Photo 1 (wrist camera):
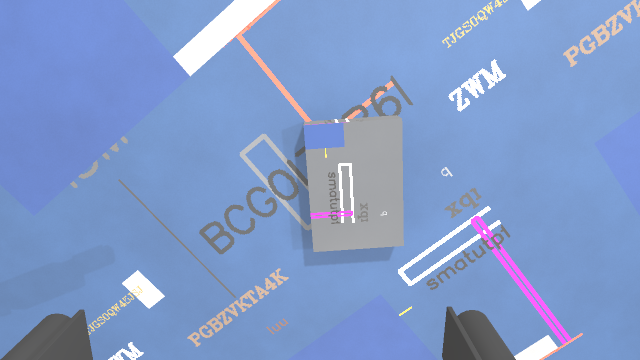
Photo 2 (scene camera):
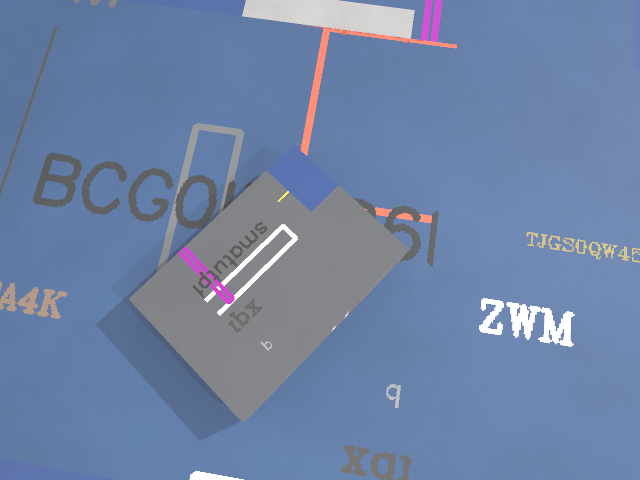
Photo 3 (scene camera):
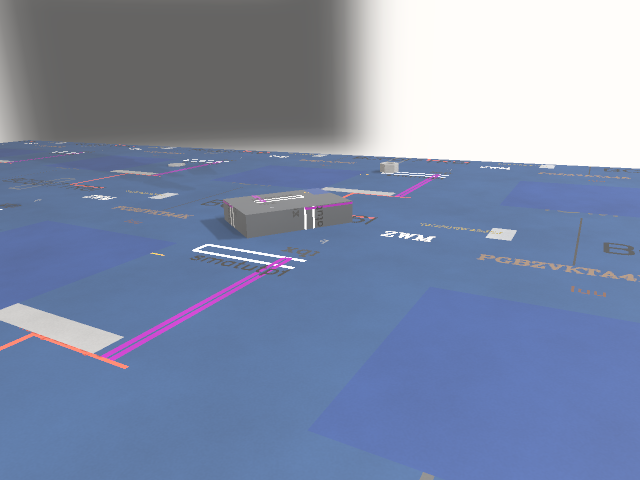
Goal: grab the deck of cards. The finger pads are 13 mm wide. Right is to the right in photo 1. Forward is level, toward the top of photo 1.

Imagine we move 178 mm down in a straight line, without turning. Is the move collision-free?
No
